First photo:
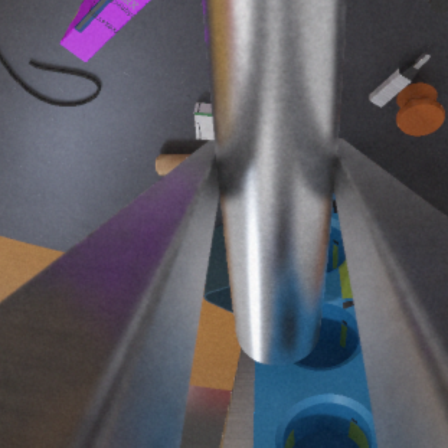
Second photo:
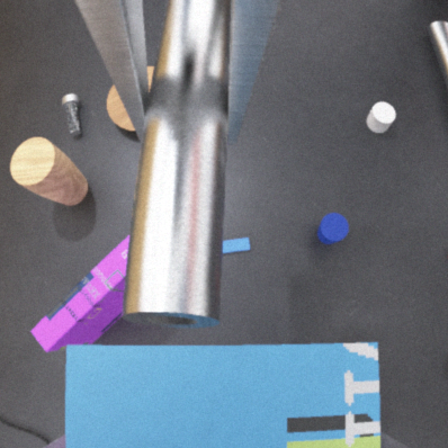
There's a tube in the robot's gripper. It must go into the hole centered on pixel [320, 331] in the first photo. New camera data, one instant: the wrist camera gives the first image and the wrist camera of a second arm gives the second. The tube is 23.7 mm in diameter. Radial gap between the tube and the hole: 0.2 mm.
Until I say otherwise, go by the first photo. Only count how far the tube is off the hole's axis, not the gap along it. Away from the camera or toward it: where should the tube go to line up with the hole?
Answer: Away from it
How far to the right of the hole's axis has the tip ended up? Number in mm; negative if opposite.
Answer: -12.5
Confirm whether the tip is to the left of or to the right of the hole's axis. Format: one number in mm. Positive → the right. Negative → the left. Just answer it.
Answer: -12.5
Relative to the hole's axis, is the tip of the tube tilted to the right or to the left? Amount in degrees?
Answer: Left, 3°
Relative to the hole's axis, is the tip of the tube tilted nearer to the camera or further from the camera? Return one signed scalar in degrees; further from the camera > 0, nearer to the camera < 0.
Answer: 0
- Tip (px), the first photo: (277,329)
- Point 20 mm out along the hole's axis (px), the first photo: (321,295)
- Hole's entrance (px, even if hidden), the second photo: (222,367)
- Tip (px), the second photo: (170,320)
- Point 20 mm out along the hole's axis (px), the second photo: (222,288)
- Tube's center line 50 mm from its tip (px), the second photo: (184,141)
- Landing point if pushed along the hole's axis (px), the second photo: (170,366)
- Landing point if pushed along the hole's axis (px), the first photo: (279,347)
